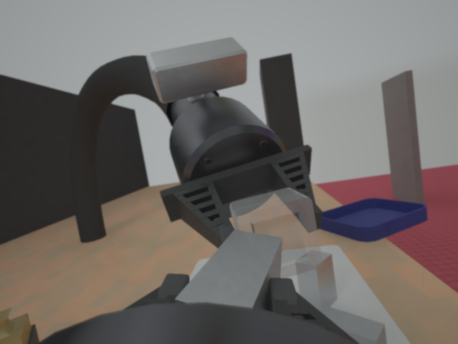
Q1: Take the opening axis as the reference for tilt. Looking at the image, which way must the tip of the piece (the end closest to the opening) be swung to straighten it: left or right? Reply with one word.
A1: left
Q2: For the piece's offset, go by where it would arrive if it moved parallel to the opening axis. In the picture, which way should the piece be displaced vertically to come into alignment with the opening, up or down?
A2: Up
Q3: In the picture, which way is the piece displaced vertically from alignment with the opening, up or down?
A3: Down
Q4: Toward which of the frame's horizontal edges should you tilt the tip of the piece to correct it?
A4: Toward the bottom edge
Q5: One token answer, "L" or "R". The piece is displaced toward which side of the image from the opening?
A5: L
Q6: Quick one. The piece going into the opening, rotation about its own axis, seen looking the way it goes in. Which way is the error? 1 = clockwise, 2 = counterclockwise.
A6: 1
